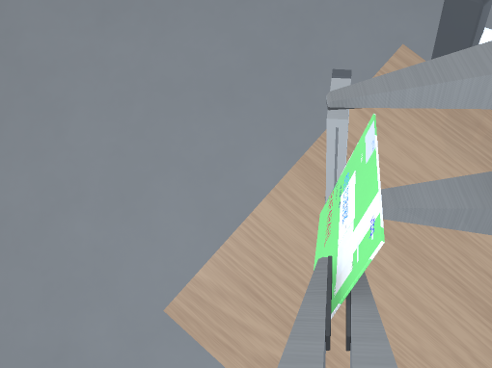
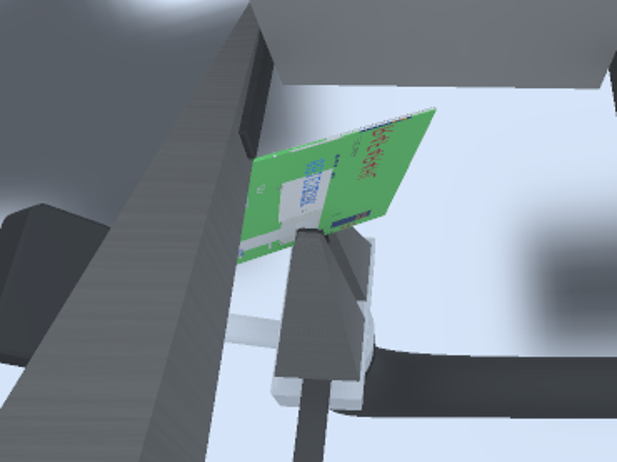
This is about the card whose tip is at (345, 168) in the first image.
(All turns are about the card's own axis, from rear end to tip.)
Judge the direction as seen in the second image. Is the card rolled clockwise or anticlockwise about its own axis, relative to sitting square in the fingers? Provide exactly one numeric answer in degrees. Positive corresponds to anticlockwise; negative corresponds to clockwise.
25
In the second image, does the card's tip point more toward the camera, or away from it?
Toward
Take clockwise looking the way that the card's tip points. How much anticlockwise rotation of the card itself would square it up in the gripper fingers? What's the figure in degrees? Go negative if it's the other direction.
25
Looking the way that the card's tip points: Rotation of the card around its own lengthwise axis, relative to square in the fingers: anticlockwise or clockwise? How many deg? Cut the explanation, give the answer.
Clockwise, 25°
